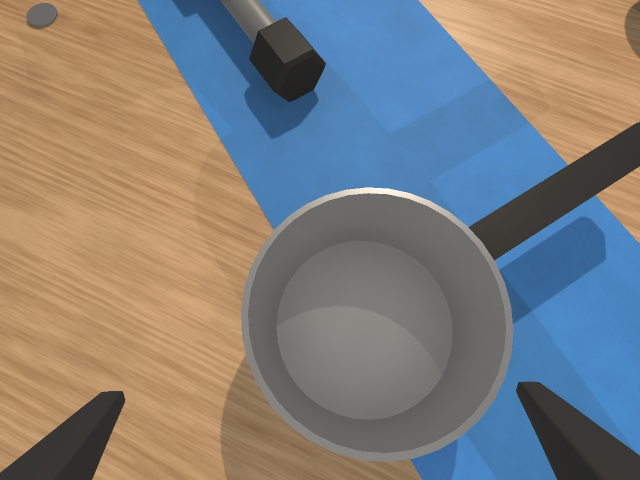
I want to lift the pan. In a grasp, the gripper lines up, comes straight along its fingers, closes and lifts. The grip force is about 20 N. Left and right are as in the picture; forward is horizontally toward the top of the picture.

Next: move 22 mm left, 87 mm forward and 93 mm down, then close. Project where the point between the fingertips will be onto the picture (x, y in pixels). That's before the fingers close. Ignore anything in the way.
[282, 223]

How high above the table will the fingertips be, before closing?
47 mm

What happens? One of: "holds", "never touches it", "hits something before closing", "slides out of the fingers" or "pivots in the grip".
pivots in the grip

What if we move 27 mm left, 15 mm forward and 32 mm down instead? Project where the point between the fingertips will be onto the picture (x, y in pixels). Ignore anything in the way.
[246, 344]

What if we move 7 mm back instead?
[321, 419]

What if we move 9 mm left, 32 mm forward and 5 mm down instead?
[293, 282]
